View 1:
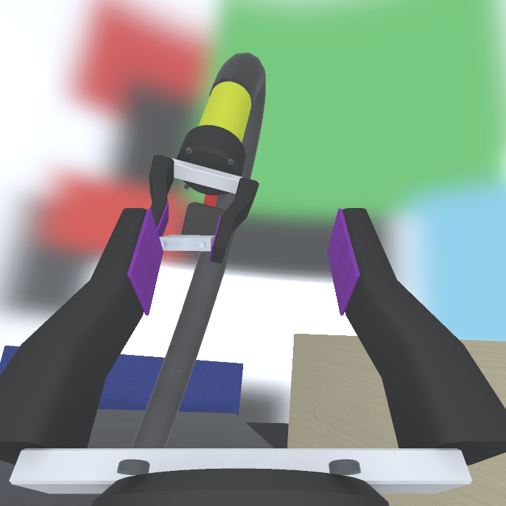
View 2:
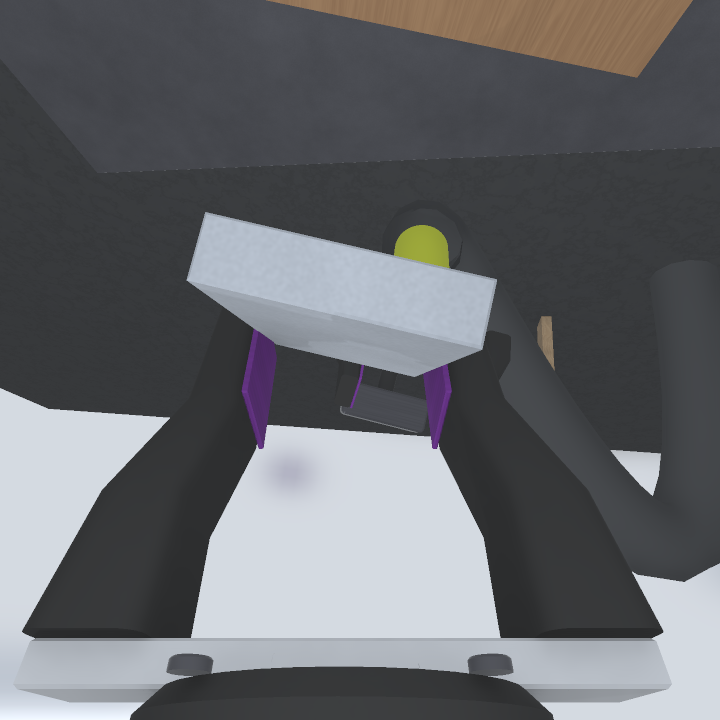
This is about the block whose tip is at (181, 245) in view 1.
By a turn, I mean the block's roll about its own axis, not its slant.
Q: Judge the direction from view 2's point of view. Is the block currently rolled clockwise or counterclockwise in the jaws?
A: Clockwise
